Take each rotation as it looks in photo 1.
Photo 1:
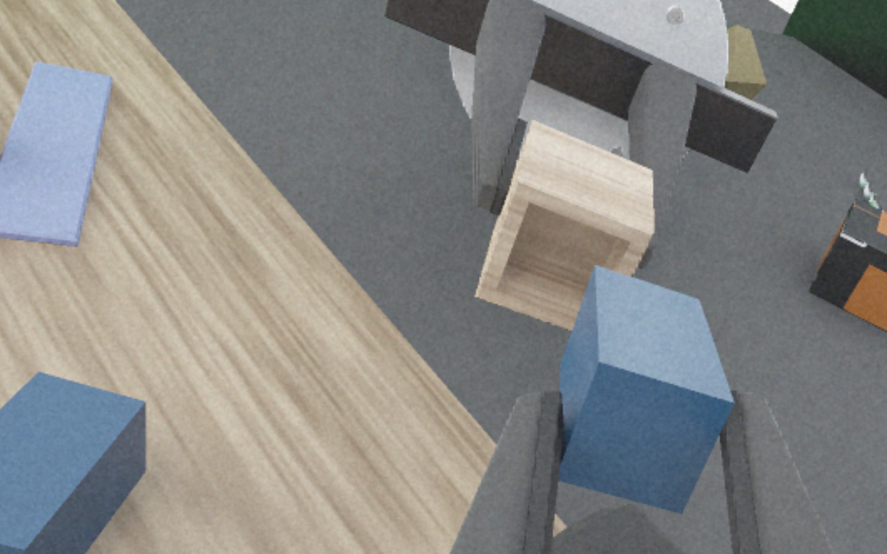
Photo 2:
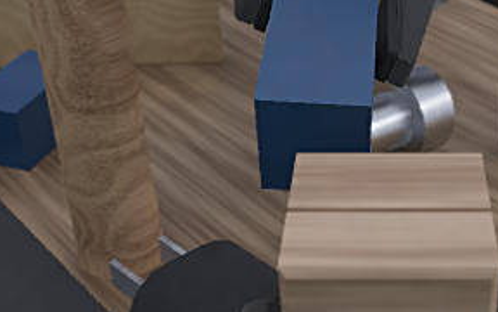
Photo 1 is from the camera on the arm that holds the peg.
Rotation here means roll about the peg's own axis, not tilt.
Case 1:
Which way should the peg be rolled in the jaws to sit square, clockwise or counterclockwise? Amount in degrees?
Counterclockwise, 20.3°

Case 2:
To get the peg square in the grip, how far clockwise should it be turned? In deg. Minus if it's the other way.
-20.3
